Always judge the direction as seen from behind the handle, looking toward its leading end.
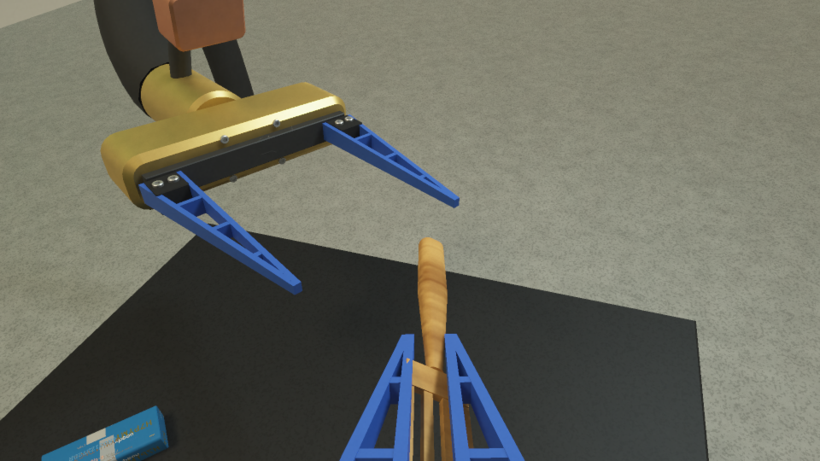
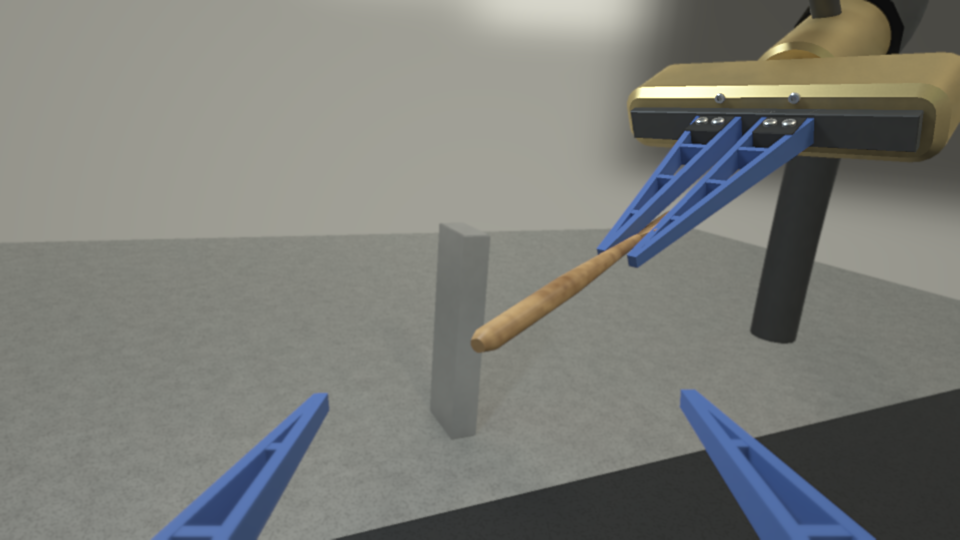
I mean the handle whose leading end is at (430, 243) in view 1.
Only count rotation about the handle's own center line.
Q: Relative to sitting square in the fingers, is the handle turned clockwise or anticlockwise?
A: clockwise
